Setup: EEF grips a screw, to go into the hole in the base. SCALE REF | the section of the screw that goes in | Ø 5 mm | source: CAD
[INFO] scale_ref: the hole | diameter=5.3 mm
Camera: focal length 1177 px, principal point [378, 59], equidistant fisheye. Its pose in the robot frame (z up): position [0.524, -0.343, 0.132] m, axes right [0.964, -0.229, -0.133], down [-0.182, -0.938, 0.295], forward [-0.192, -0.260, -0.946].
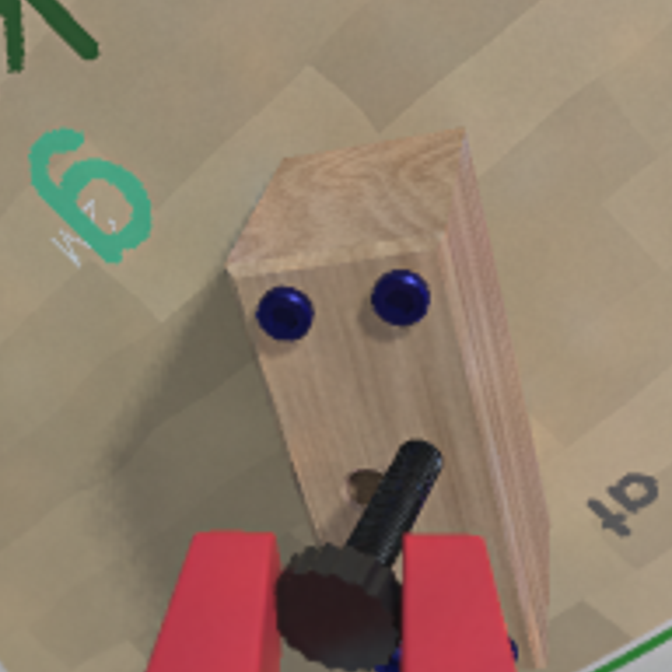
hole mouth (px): [368, 491]
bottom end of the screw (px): [421, 457]
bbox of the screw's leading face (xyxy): [398, 438, 443, 476]
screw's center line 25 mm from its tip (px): [336, 615]
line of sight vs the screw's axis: 39.2 deg
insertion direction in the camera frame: [0.13, -0.29, 0.95]
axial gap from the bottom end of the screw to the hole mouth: 3.7 mm
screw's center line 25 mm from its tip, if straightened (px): [390, 626]
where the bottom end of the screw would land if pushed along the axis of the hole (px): [424, 437]

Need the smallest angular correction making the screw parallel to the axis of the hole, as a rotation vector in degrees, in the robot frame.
[3, 11, 0]

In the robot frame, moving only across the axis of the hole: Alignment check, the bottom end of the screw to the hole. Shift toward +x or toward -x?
-x

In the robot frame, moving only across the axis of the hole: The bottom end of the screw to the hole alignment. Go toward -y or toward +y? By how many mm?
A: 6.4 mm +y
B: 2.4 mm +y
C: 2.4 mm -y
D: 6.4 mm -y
D

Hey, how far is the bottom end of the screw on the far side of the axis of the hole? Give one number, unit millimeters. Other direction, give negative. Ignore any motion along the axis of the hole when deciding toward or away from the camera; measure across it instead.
-8.8

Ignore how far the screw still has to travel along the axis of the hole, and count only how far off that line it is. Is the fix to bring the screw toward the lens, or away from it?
Away from the lens, 8.8 mm.

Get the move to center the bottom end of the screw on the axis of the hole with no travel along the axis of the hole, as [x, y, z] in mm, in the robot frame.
[-7.6, -6.4, 0.0]

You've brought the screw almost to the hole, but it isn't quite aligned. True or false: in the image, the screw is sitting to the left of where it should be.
False

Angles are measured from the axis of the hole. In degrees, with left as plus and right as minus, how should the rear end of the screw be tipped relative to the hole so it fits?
-10.9°

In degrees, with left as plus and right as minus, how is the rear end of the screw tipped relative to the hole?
+10.9°

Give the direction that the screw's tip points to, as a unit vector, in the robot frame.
[0.18, -0.05, -0.98]
